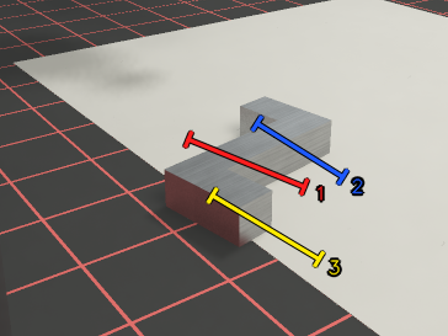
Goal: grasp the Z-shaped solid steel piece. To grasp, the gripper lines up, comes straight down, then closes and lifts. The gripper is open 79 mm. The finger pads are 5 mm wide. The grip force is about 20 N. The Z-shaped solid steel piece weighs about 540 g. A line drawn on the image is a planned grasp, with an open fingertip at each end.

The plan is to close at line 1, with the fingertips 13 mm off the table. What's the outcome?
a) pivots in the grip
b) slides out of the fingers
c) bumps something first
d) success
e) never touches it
d
